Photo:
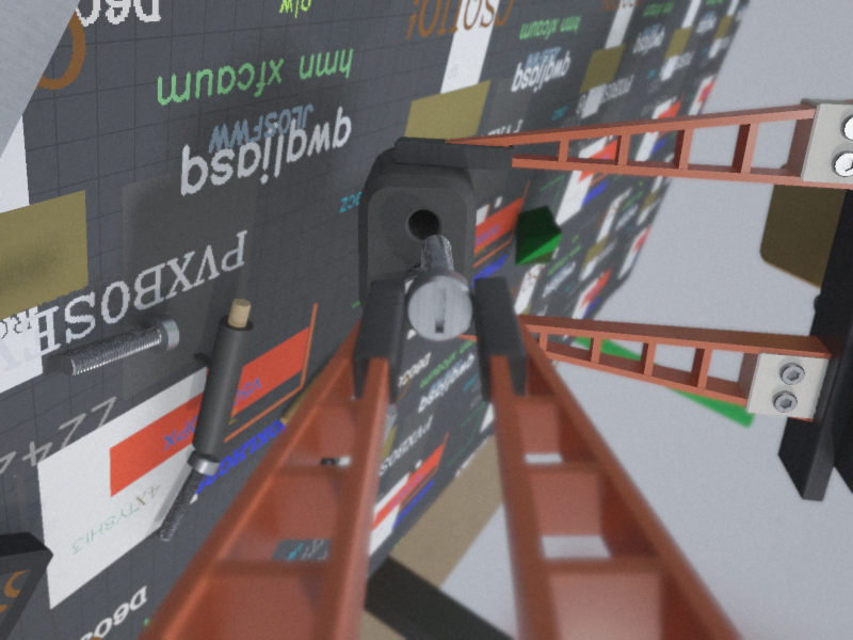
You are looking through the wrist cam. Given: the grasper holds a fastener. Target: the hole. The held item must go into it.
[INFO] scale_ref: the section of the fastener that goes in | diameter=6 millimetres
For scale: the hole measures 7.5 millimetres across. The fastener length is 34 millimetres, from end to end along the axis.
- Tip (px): (436, 248)
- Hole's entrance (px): (423, 225)
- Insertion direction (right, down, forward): [0.01, -0.39, 0.92]
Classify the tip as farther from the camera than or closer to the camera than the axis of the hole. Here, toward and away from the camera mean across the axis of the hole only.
Closer
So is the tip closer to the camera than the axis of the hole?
Yes
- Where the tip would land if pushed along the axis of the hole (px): (435, 217)
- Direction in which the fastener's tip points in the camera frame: [-0.01, -0.39, 0.92]
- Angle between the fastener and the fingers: 2°
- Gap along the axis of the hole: 24.6 mm
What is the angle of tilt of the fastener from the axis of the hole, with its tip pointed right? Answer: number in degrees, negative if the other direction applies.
-1
